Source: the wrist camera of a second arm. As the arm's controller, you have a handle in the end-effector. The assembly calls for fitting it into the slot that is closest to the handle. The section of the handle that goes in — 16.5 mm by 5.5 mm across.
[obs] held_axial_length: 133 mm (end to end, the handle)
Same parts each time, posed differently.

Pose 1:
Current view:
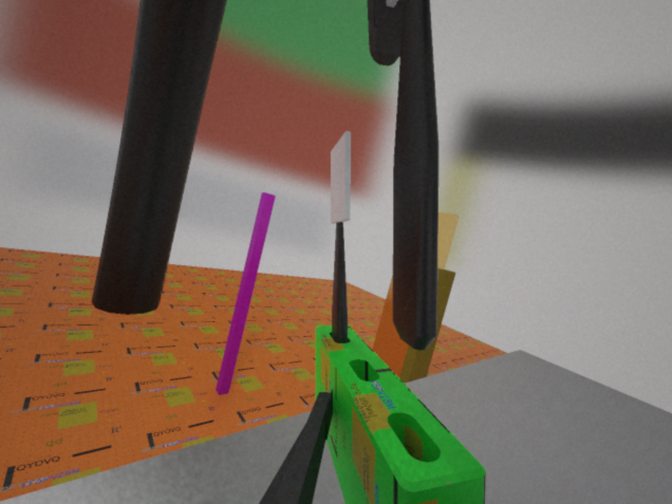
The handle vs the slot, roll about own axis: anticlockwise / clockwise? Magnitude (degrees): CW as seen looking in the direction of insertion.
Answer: 0 degrees
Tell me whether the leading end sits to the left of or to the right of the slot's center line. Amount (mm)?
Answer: 0.0 mm
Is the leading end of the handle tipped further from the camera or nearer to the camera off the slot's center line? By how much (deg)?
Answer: 0 degrees
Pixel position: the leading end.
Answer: [412, 342]
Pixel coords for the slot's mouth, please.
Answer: [411, 434]

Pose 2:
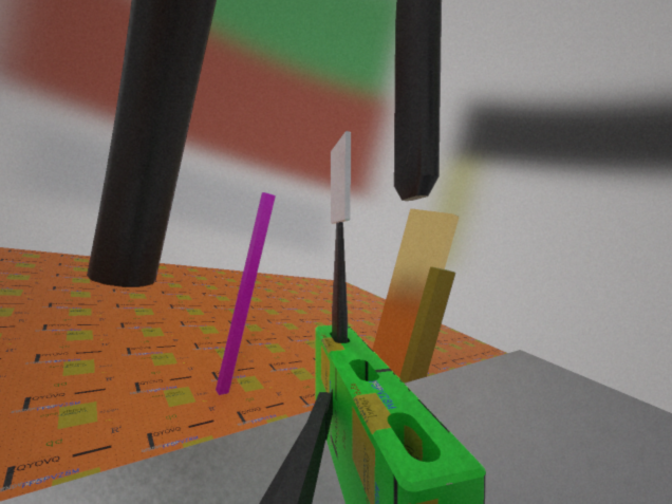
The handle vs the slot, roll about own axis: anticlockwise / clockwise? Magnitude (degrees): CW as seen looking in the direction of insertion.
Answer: 0 degrees
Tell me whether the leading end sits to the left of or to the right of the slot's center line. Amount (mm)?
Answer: 0.0 mm
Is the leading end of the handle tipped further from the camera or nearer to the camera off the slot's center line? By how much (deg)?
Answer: 0 degrees
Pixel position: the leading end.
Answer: [414, 198]
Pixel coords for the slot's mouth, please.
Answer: [411, 434]

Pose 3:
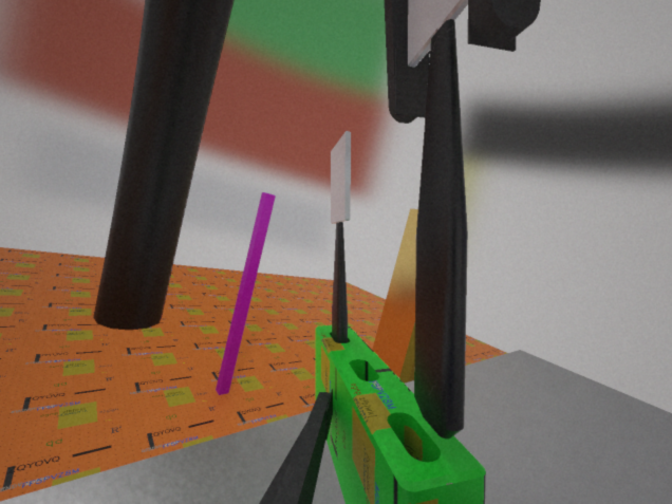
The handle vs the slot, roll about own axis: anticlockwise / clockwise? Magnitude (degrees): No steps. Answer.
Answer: 0 degrees
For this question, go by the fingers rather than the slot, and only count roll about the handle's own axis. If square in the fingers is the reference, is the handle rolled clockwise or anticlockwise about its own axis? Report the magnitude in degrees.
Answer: 0 degrees
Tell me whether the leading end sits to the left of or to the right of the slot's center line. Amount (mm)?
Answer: Right, 6.0 mm
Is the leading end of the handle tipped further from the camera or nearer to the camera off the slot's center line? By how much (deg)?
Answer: 0 degrees
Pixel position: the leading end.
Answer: [436, 425]
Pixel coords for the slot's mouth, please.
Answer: [411, 434]
